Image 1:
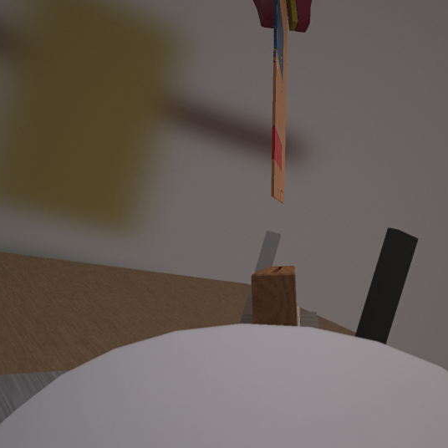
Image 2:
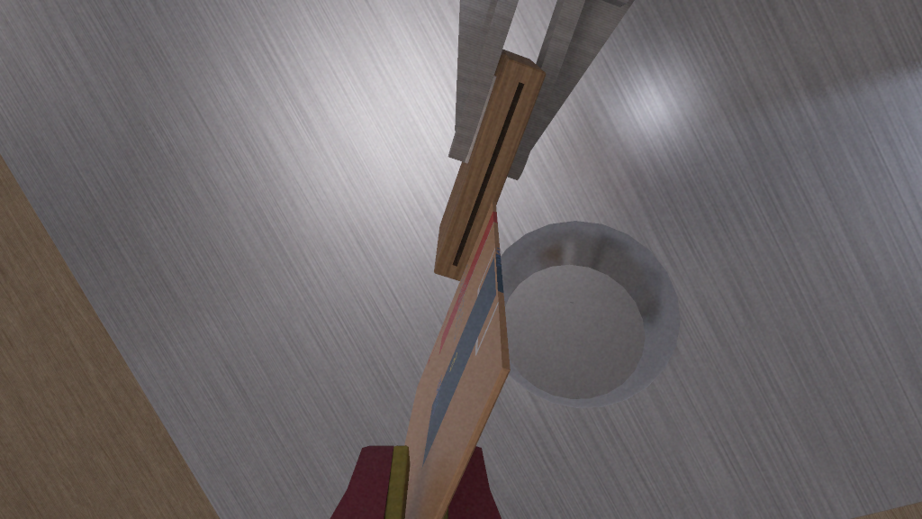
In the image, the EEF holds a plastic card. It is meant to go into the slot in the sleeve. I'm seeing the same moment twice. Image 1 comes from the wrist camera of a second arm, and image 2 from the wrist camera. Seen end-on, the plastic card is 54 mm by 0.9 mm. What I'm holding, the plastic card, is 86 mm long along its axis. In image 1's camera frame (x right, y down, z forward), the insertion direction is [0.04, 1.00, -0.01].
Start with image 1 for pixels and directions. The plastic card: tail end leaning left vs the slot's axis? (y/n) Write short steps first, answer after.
Tip at (278, 200)
50 mm back along its center line: (281, 65)
If it were straight, that would be at (273, 70)
The difference has a component of 7.7 px right
At about 2.65 px/mm, that's 7.7 / 2.65 = 2.9 mm
Its tail end leans asin(2.9 / 50) = 3° that way, so its tip points left
Answer: No
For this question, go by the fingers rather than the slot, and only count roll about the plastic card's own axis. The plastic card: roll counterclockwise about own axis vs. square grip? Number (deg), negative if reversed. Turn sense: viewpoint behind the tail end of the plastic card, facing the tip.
-21
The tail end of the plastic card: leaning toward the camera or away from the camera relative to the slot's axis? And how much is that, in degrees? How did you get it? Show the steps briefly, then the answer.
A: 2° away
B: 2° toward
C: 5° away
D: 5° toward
Tip at (278, 200)
50 mm back along its center line: (281, 65)
If it were straight, that would be at (273, 70)
The difference has a component of 6.0 px toward the camera
At about 1.28 px/mm, that's 6.0 / 1.28 = 4.7 mm
Its tail end leans asin(4.7 / 50) = 5° that way, so its tip points away from the camera
Answer: D
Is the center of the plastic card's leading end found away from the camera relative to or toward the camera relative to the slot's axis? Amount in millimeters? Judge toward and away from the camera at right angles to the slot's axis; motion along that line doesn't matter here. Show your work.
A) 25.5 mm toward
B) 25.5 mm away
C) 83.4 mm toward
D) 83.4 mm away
Image 1: tip at (278, 200), slot at (278, 268)
Image 2: tip at (454, 299), slot at (486, 180)
Let g be the gap along the axis, d the offset away from image 1's camera, and s the offset to the right in image 1
s ≈ 1.1 mm
In image 1 it looks 25.9 mm out along the axis: 1.0 g + 0.03 d = 25.9
In image 2 it looks 28.8 mm out along the axis: 0.27 g + 0.88 d - 0.38 s = 28.8
Solving: g = 25.1 mm, d = 25.5 mm
Answer: B
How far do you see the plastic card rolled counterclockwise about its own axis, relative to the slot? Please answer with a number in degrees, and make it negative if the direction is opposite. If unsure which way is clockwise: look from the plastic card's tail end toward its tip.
-2
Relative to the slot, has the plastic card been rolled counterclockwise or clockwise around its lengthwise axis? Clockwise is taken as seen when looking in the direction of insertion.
Clockwise
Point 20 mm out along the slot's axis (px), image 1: (275, 205)
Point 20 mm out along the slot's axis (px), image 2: (488, 202)
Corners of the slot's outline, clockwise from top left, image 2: (517, 85), (523, 87), (458, 264), (453, 262)
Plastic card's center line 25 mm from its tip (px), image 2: (448, 341)
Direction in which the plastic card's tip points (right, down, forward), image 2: [0.03, -0.30, 0.96]
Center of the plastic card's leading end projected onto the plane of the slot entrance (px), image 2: (456, 260)
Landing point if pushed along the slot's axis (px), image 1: (281, 266)
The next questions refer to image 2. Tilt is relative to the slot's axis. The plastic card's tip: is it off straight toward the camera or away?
Away, by 6°.
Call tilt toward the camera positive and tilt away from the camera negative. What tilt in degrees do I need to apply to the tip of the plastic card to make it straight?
+6°
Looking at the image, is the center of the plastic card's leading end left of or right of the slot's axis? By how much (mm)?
8.8 mm left
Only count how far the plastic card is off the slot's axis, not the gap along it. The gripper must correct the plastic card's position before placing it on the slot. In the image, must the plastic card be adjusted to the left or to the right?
To the right
